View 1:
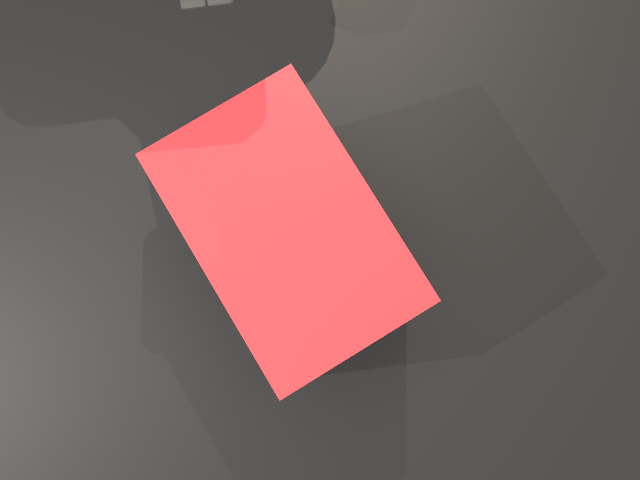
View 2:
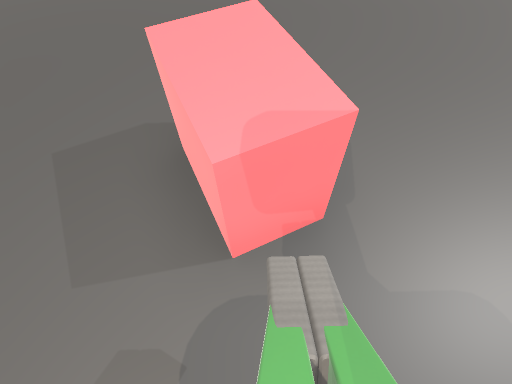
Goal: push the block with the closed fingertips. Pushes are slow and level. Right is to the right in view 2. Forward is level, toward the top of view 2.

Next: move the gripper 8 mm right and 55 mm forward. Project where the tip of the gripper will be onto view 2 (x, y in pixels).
(306, 134)

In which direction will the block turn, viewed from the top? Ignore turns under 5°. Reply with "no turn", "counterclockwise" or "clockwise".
counterclockwise

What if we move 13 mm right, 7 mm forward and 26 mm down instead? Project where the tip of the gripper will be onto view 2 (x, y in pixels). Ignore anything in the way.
(323, 284)

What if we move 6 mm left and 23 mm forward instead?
(272, 208)

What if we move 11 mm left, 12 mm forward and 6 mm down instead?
(256, 248)

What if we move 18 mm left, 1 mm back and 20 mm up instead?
(222, 258)

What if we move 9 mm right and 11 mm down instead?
(322, 290)

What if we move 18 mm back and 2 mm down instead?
(299, 351)
